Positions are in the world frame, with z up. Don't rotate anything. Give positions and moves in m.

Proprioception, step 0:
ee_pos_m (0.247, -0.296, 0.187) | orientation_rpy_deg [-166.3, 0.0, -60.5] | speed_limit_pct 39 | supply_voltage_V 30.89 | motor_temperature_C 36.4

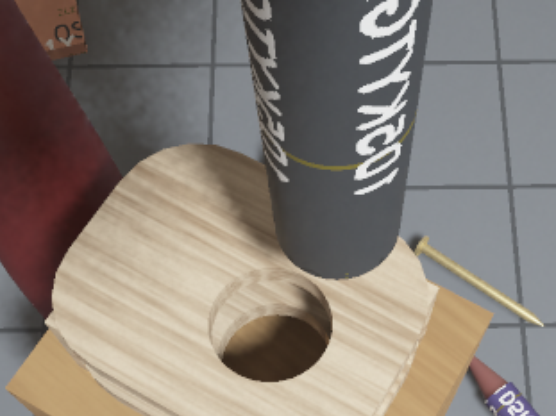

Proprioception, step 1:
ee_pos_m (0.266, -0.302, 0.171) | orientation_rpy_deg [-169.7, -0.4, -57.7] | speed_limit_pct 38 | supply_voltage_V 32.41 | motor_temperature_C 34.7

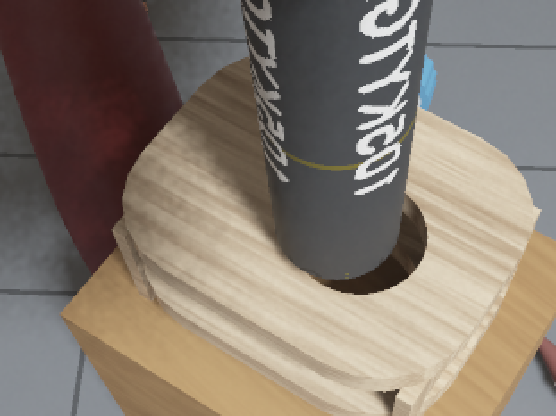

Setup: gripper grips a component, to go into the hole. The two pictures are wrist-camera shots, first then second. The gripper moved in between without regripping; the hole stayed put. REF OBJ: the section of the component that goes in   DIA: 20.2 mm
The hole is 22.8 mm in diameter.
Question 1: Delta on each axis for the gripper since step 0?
(0.019, -0.006, -0.016)
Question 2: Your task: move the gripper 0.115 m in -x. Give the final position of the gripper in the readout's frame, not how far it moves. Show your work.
Now at (0.266, -0.302, 0.171)
Move by (-0.115, 0.000, 0.000)
x: 0.266 - 0.115 = 0.151
y: -0.302 + 0.000 = -0.302
z: 0.171 + 0.000 = 0.171
Answer: (0.151, -0.302, 0.171)
